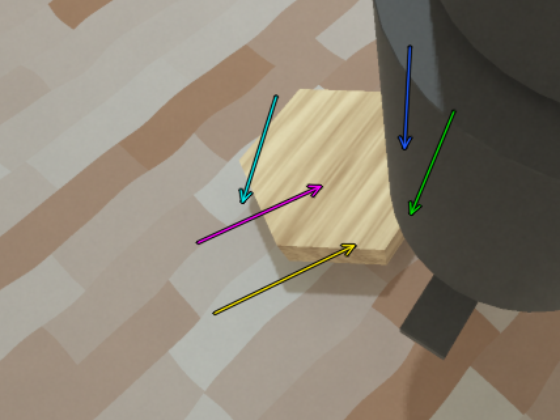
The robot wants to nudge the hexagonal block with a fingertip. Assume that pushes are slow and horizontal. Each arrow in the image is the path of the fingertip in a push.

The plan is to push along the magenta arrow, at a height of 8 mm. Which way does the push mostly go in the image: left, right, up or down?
right

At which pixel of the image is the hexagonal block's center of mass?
(342, 175)

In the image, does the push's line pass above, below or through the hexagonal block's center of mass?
Through it

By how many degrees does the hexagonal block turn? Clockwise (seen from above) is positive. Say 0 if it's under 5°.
0
